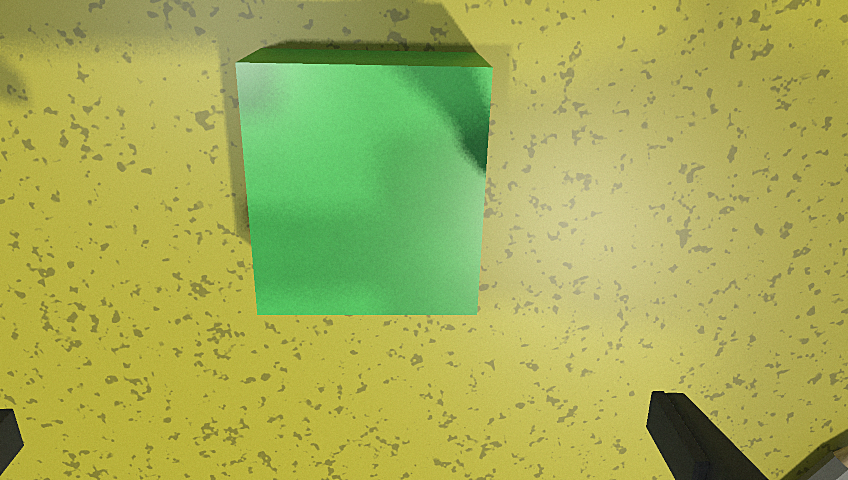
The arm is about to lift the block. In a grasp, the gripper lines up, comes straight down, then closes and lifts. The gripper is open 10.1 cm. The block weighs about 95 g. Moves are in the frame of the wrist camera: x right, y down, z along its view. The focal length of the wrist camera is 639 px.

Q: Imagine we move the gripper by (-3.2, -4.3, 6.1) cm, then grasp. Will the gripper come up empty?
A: Yes
